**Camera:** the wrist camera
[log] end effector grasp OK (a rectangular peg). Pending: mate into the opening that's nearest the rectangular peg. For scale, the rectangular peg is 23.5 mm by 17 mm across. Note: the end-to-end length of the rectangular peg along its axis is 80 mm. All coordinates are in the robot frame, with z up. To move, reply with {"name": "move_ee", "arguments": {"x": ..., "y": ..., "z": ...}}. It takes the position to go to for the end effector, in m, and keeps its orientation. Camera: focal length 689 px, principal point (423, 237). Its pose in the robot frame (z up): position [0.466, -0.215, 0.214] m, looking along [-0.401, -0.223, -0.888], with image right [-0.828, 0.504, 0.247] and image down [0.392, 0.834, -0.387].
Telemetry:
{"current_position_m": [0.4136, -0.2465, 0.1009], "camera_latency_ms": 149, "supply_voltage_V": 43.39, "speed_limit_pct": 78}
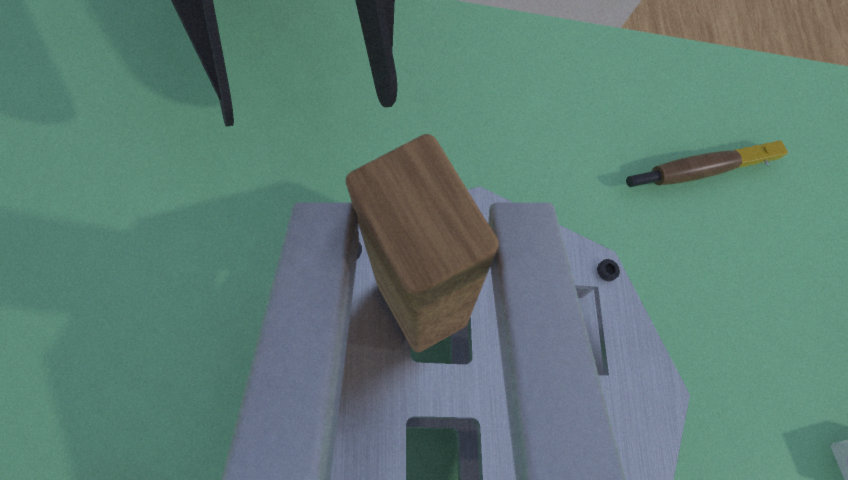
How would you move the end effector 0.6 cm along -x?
{"name": "move_ee", "arguments": {"x": 0.4076, "y": -0.2465, "z": 0.1009}}

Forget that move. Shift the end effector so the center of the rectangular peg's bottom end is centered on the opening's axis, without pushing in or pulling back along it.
{"name": "move_ee", "arguments": {"x": 0.4097, "y": -0.2401, "z": 0.1009}}
